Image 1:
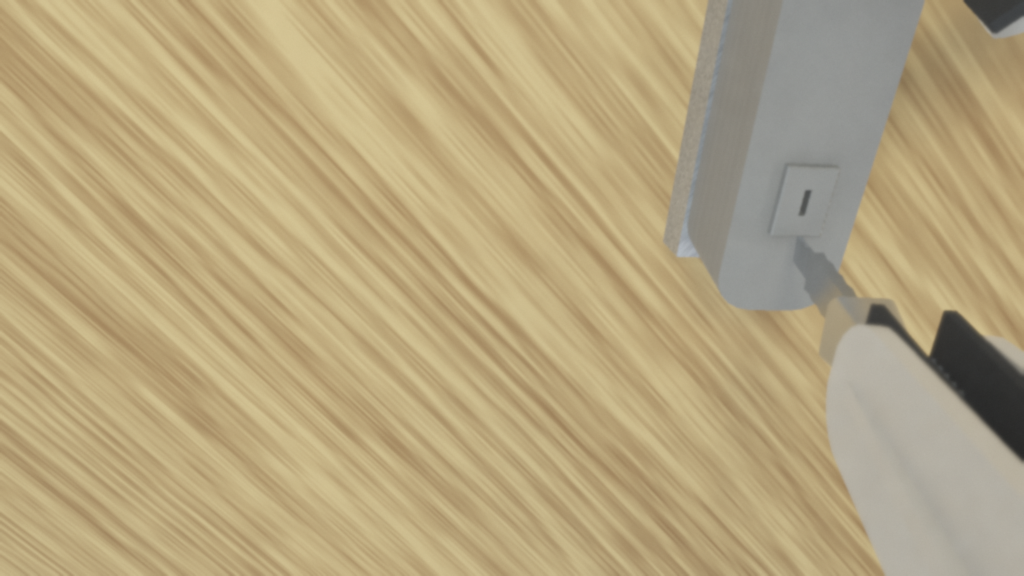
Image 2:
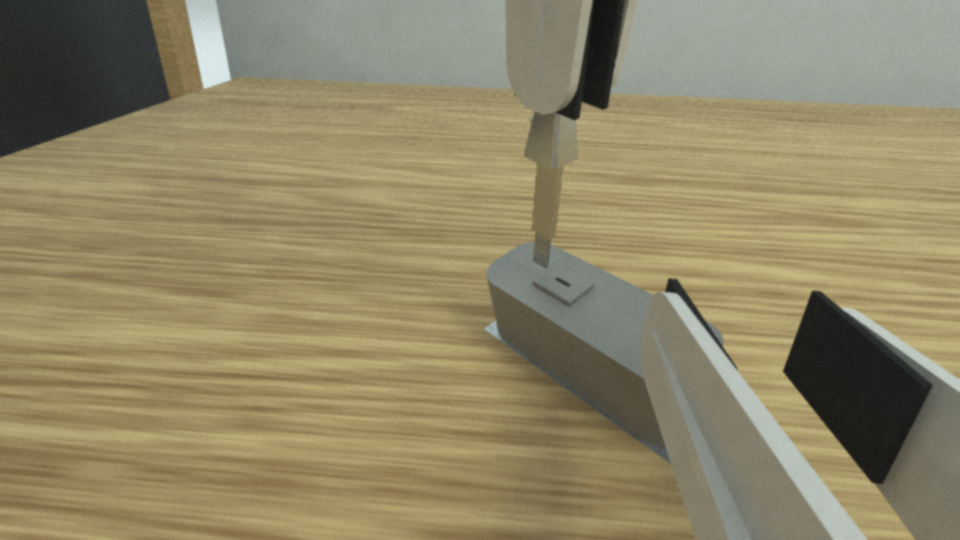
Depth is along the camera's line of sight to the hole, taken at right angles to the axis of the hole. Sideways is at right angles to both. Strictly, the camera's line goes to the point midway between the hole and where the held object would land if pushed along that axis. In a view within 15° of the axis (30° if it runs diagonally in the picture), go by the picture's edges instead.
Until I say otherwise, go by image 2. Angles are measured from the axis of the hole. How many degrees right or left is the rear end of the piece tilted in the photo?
10° right.
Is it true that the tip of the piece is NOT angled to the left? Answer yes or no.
no
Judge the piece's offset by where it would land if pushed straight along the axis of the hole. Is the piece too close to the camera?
No.
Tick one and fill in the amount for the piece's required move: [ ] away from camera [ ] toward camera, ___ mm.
Toward camera, 8 mm
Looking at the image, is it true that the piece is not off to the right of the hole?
Yes
